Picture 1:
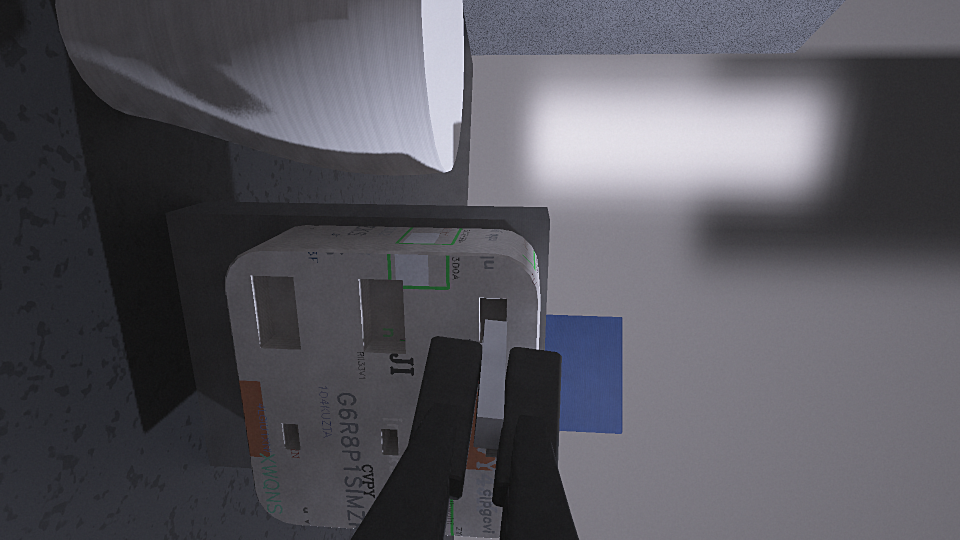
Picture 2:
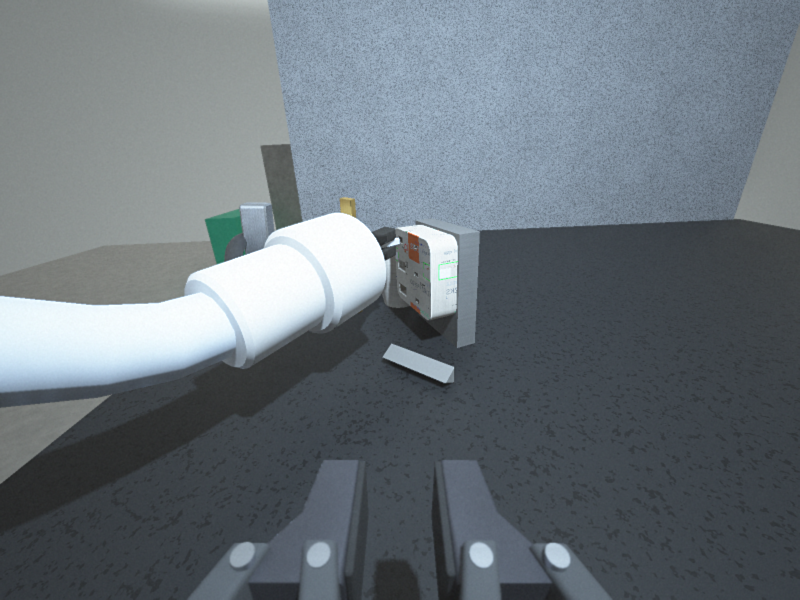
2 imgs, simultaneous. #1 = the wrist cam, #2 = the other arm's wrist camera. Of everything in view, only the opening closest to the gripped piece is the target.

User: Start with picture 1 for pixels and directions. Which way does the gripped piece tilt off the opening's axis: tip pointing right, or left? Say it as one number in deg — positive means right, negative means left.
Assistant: -4
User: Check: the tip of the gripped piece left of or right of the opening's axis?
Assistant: Right
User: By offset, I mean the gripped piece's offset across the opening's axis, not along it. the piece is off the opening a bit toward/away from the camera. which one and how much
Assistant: away, 1.3 mm
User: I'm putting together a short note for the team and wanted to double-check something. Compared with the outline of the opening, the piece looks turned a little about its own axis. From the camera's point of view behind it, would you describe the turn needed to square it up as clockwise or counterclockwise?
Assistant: Counterclockwise
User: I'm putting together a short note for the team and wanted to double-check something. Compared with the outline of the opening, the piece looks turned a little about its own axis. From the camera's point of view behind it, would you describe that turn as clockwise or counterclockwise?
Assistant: Clockwise
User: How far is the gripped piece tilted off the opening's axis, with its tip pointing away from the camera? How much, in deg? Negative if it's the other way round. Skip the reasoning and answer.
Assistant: -21
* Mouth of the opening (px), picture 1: (492, 321)
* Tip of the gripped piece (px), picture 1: (494, 336)
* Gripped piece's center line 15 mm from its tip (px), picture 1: (490, 390)
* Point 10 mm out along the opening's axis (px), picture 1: (489, 339)
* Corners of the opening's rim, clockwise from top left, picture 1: (479, 298), (506, 299), (505, 343), (479, 342)
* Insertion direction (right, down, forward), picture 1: [0.09, -0.29, 0.95]
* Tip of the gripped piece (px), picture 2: (395, 240)
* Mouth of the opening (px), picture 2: (400, 239)
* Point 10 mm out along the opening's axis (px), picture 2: (390, 241)
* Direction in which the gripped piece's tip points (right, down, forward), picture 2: [0.71, -0.29, 0.64]
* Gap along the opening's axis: 5.4 mm
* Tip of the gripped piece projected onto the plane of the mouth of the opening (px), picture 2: (400, 239)
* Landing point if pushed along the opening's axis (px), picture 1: (495, 326)
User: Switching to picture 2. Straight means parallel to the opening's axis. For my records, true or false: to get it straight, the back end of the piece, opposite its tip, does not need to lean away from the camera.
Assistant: False
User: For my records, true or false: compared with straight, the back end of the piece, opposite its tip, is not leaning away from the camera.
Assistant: True
